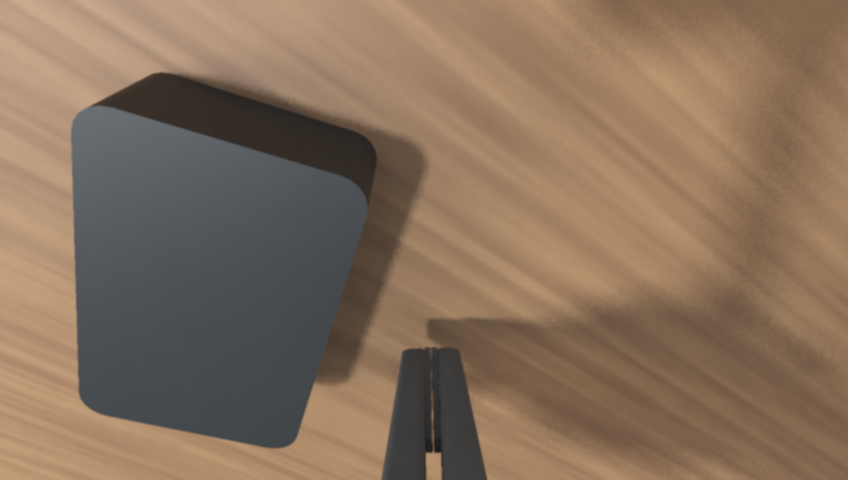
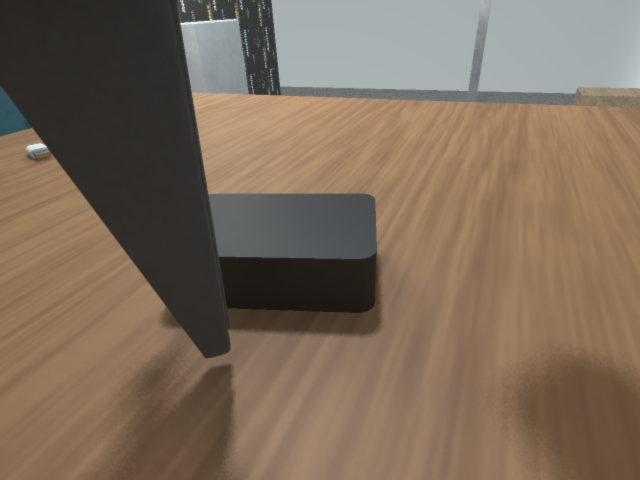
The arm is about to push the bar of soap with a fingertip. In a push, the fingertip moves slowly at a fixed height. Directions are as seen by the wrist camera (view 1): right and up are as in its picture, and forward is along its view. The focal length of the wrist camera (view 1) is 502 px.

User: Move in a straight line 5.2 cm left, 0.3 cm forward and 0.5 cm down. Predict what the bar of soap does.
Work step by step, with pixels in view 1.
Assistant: The push goes from (431, 354) to (249, 371).
In view 1, it goes mostly left.
The center of mass is at (224, 281).
The push's line passes below the center of mass.
Pushing left, below the center of mass, turns it clockwise.
Answer: It slides, and turns clockwise by about 25° (seen from above).
